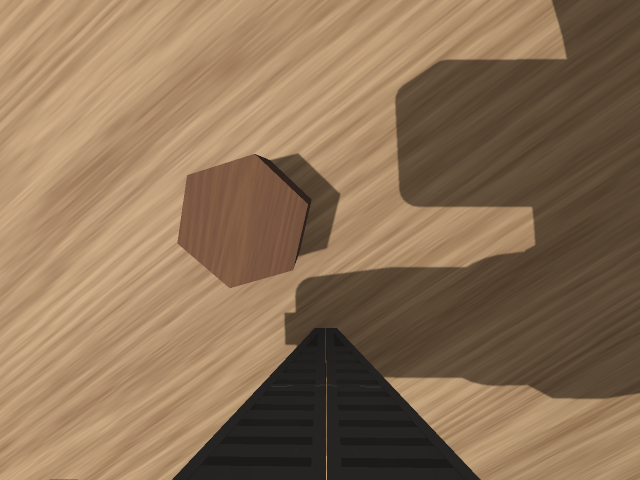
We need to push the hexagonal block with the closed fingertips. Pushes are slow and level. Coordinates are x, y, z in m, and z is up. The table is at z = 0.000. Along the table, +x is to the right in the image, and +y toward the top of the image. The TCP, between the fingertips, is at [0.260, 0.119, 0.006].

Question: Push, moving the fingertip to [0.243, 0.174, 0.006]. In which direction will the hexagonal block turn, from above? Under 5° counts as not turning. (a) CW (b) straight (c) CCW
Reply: c
